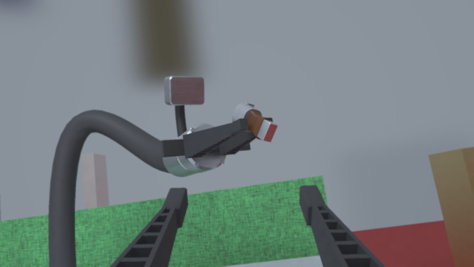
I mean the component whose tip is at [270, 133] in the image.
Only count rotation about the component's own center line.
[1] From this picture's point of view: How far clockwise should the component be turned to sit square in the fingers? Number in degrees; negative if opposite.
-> -15

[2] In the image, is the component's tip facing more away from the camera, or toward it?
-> Toward

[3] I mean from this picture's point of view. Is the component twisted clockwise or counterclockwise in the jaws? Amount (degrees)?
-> Clockwise, 15°
